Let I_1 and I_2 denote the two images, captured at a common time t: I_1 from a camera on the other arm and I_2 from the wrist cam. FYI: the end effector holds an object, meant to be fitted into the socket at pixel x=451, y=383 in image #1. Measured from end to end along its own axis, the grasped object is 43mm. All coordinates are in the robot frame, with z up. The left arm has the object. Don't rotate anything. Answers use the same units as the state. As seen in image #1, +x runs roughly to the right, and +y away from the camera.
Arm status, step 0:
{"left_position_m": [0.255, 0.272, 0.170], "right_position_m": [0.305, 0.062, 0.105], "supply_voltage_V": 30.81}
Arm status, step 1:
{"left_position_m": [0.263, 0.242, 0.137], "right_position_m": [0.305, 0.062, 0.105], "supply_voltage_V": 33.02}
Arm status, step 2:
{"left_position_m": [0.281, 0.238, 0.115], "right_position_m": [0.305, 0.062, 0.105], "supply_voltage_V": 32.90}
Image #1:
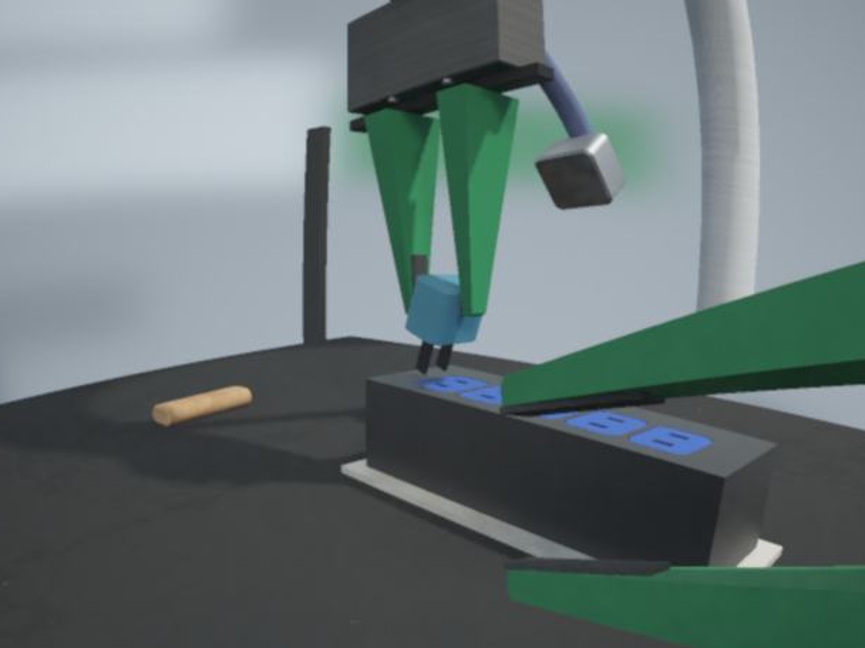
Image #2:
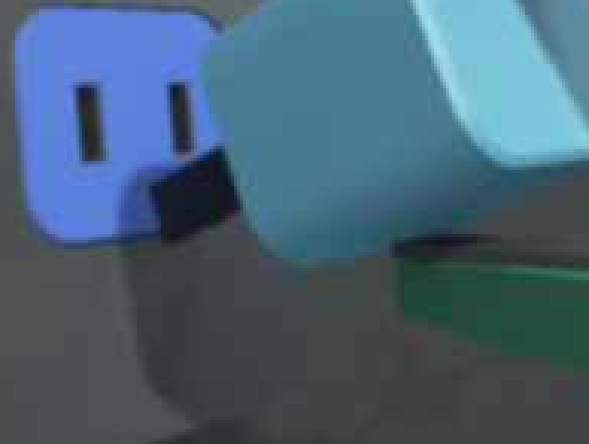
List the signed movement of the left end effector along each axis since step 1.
[0.018, -0.004, -0.022]
